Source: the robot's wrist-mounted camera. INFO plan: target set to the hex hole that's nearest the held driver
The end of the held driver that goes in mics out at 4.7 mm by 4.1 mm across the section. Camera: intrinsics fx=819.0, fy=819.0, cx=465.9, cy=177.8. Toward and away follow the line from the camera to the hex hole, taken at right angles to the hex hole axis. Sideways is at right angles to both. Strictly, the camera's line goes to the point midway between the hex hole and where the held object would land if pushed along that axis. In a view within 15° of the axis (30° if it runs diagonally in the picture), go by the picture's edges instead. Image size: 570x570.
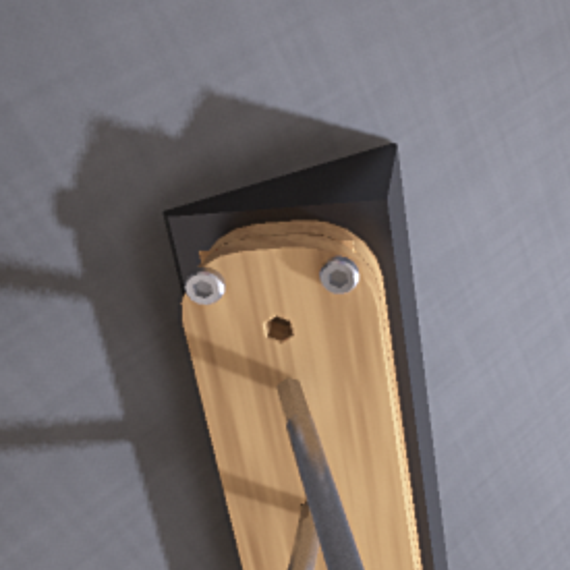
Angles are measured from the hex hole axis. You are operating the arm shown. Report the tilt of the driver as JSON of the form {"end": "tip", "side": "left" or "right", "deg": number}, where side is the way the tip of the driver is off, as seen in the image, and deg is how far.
{"end": "tip", "side": "left", "deg": 21}
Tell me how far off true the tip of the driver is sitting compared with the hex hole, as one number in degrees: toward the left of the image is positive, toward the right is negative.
21°
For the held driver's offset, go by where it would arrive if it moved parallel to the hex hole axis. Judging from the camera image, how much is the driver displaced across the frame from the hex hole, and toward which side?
4.7 mm toward the right
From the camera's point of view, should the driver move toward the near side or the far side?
Toward the near side.
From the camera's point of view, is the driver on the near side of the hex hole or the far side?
The far side.
